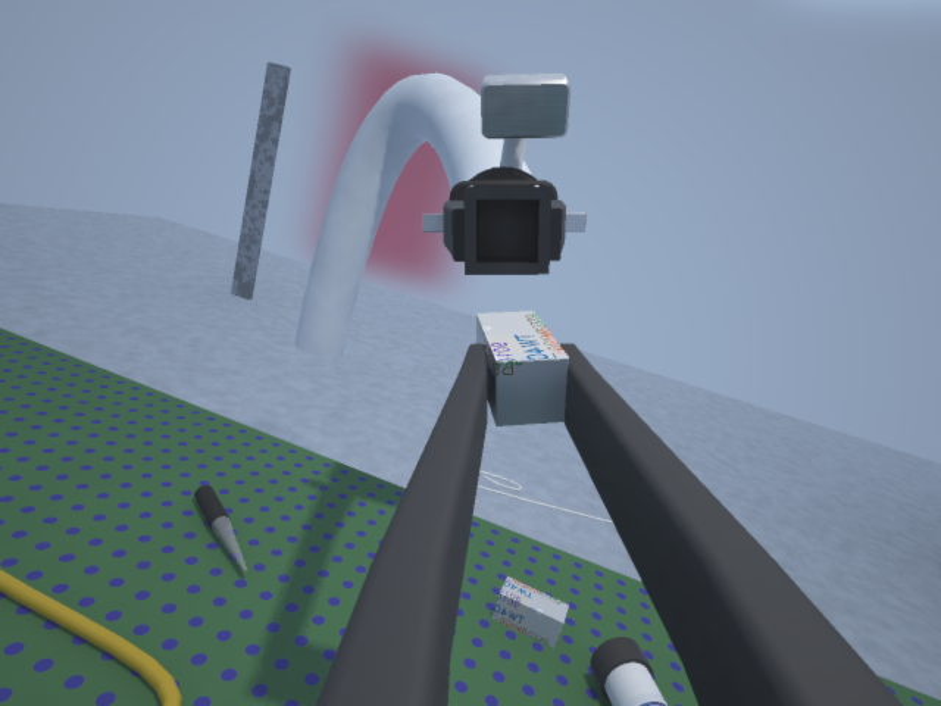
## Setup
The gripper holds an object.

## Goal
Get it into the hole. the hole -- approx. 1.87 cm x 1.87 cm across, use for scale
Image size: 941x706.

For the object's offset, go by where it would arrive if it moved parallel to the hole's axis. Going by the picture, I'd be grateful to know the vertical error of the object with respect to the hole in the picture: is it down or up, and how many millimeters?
Down, 31.7 mm

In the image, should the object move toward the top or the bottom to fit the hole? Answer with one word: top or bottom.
top

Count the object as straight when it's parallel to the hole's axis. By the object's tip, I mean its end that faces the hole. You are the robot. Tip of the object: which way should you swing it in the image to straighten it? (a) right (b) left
a

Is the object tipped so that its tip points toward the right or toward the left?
Its tip points toward the left.

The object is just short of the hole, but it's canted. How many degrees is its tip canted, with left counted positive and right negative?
+9.4°

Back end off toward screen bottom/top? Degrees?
Toward screen bottom, 6.0°

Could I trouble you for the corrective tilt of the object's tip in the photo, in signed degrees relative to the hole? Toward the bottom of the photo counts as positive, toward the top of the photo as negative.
+6.0°

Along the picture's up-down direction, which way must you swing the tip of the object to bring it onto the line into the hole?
Downward
